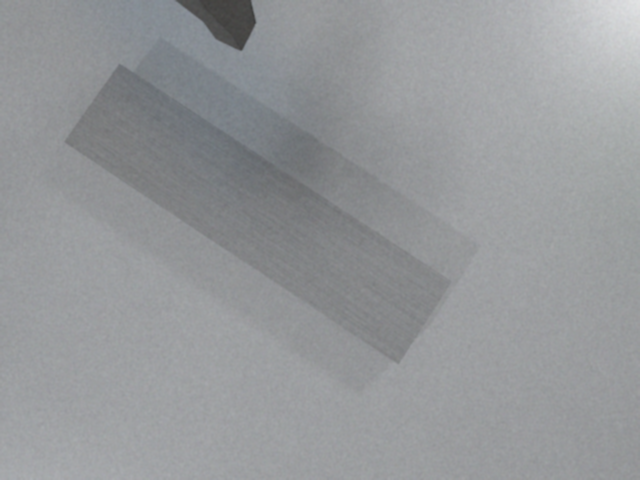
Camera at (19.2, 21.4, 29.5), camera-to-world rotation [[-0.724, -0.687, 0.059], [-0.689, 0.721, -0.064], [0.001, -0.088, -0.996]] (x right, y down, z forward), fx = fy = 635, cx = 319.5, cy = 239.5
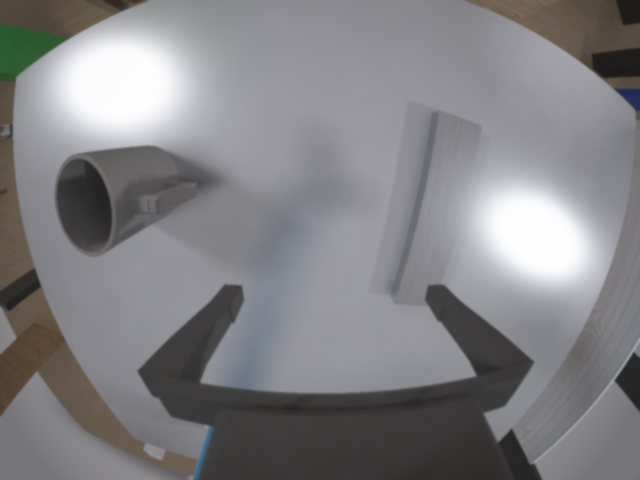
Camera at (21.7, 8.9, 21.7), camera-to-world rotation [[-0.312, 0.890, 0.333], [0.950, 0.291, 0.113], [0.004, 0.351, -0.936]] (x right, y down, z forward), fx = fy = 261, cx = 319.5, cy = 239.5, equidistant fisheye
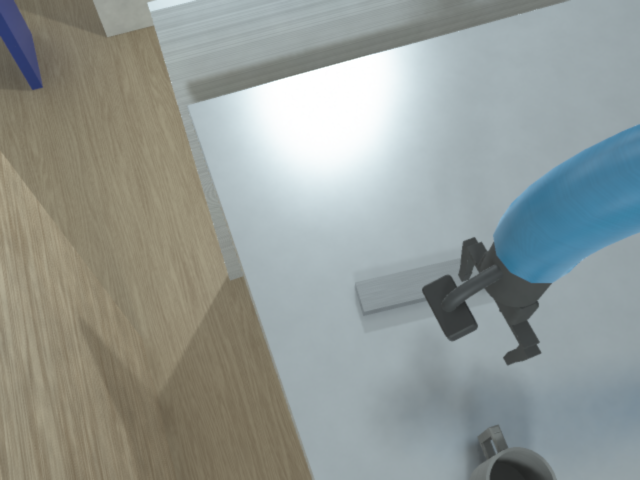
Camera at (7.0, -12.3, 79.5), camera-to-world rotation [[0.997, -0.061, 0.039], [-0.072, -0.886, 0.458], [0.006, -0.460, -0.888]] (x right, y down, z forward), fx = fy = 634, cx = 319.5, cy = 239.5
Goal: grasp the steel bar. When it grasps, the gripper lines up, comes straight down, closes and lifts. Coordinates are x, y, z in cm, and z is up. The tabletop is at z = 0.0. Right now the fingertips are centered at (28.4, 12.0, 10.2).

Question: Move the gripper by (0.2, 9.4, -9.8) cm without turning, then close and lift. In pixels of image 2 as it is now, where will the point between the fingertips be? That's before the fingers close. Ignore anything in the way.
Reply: (421, 264)

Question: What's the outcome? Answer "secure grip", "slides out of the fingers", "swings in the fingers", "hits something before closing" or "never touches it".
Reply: swings in the fingers

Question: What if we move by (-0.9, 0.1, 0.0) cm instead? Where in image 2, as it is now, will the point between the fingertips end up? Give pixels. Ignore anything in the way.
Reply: (344, 280)

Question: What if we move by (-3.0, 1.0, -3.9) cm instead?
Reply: (364, 225)

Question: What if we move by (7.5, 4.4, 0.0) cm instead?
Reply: (358, 391)

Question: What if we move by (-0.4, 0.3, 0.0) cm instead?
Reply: (345, 289)
